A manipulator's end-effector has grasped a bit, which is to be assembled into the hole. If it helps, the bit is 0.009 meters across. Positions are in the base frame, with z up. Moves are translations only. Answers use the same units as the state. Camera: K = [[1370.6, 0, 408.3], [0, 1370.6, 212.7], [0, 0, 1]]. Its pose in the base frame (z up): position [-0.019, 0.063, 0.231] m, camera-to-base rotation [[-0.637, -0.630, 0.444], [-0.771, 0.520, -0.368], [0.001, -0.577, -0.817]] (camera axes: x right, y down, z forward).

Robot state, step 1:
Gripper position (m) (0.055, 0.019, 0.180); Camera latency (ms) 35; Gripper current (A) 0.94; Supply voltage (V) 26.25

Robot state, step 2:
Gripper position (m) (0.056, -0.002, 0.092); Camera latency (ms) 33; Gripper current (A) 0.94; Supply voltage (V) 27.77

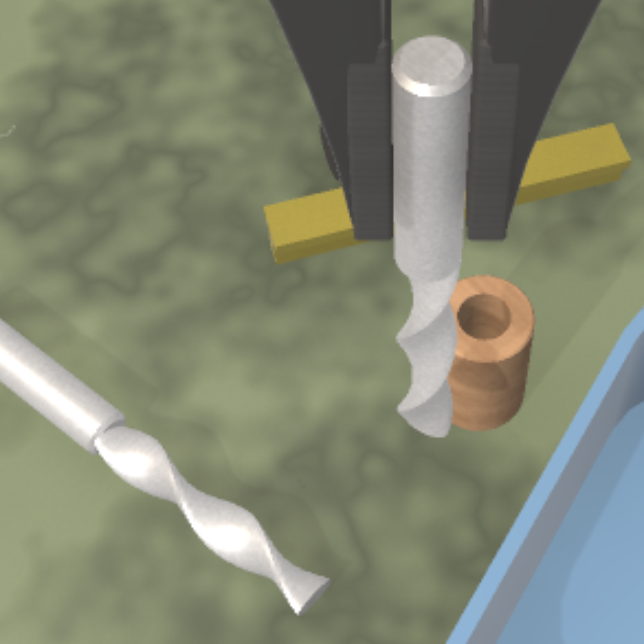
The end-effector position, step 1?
(0.055, 0.019, 0.180)
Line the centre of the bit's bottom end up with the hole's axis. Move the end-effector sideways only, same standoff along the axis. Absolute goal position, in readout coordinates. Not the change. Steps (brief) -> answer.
Now at (0.056, -0.002, 0.092)
Move by (0.009, -0.021, 0.000)
x: 0.056 + 0.009 = 0.065
y: -0.002 - 0.021 = -0.023
z: 0.092 + 0.000 = 0.092
Answer: (0.065, -0.023, 0.092)
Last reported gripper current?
0.94 A
